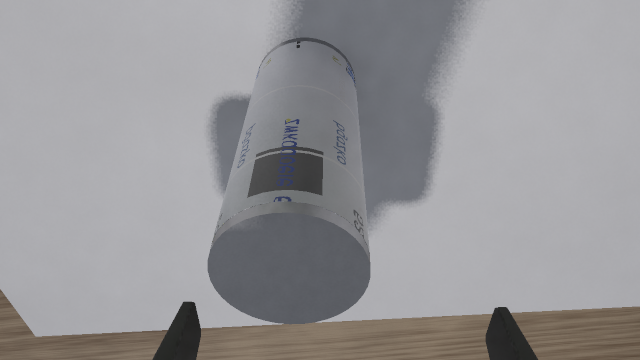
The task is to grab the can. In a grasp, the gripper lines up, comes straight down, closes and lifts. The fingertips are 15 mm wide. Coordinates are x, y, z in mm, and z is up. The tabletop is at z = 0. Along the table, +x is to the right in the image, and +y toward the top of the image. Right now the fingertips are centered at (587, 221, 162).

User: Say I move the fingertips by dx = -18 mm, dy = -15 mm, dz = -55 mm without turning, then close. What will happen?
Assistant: It's held firmly, and lifts cleanly.

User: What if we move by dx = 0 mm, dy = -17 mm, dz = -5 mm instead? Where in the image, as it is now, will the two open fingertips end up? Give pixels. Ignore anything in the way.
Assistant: (209, 339) and (474, 344)

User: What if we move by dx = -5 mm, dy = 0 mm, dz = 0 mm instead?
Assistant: (181, 316) and (472, 321)

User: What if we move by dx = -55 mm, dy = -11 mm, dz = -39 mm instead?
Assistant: (67, 241) and (292, 244)
